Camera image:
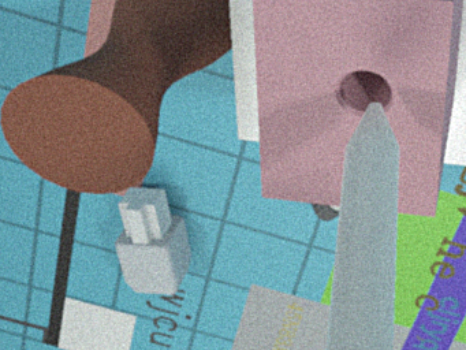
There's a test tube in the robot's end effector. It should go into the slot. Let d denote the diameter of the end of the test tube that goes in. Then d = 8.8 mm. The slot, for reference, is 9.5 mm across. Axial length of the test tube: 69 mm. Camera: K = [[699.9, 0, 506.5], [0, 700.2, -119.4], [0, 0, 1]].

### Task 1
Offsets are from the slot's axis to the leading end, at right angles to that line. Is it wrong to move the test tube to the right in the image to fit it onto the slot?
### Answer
Yes
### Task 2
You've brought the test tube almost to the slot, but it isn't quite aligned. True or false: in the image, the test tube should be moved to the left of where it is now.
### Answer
True
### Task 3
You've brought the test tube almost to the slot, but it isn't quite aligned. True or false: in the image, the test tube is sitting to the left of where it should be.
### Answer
False
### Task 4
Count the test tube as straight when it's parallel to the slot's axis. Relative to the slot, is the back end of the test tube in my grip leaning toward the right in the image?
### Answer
Yes
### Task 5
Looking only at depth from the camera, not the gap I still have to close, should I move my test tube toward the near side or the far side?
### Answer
Toward the far side.
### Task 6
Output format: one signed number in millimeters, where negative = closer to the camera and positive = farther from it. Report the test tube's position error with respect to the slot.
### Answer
-3.1
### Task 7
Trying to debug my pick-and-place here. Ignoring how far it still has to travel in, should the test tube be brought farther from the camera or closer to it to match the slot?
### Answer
Farther
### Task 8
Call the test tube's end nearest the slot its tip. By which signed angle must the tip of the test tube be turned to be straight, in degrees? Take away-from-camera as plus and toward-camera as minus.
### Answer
+16°
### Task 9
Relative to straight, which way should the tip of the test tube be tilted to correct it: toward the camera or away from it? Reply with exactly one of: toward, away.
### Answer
away
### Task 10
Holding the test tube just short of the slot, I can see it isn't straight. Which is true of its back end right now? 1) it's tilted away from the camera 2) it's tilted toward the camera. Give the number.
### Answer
1
